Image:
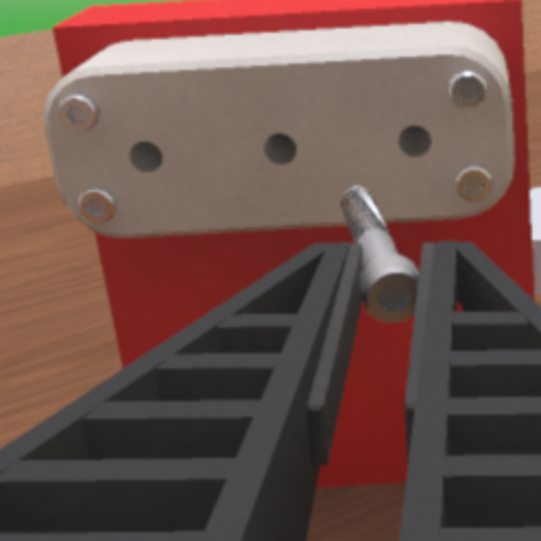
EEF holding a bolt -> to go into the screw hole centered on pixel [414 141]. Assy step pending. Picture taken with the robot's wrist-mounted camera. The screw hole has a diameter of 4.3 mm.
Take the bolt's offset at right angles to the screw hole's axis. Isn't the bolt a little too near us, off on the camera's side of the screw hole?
No

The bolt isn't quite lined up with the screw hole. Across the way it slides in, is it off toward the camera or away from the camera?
away

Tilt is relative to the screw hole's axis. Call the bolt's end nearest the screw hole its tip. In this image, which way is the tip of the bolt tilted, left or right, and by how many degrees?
Left, 14 degrees
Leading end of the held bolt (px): (356, 201)
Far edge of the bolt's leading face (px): (353, 216)
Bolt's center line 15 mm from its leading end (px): (377, 252)
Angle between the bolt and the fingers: 14°
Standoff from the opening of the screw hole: 15 mm
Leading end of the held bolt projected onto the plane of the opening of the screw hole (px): (367, 162)
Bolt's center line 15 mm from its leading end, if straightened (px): (343, 249)
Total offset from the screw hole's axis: 7 mm
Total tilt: 14°
